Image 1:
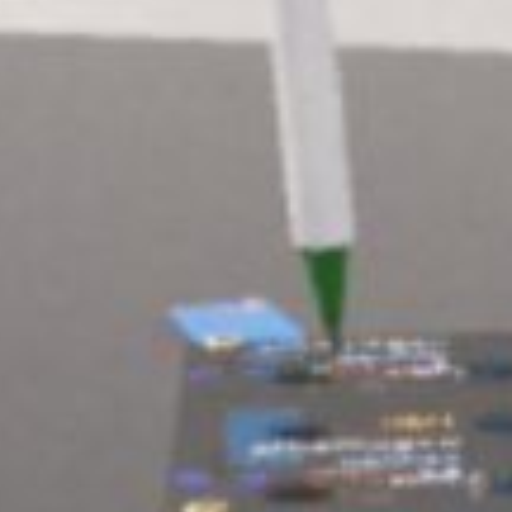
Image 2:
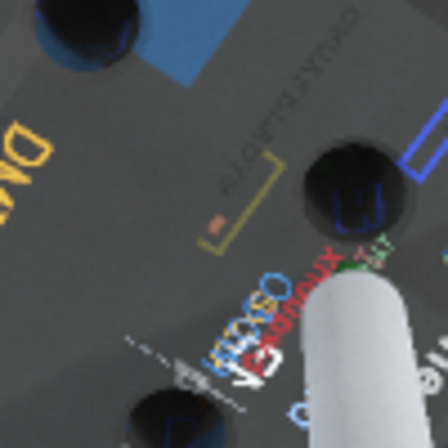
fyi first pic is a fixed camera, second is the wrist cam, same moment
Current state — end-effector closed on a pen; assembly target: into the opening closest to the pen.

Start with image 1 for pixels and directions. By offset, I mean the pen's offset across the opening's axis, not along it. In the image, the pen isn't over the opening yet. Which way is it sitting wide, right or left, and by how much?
Right, 4.7 mm

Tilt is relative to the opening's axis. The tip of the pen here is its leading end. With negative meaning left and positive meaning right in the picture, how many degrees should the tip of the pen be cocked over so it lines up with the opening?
-3°

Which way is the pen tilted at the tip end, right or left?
Right

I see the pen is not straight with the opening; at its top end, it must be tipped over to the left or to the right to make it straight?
It must be tipped to the right.

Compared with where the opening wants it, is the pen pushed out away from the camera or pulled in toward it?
Pushed out

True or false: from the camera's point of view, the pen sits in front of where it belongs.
False
